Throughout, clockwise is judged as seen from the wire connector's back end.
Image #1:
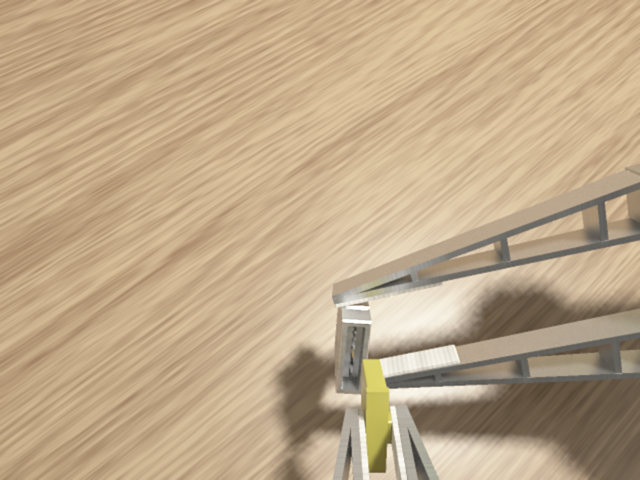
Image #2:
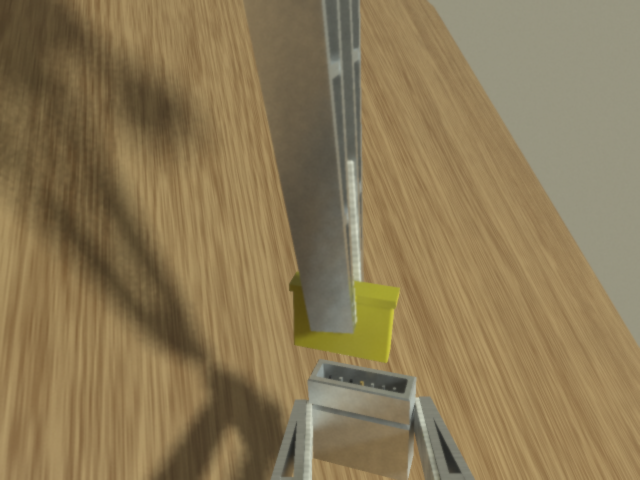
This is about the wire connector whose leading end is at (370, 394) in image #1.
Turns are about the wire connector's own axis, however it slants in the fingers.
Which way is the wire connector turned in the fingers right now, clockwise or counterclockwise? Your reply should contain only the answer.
clockwise
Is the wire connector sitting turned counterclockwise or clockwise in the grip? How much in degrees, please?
clockwise, 3°
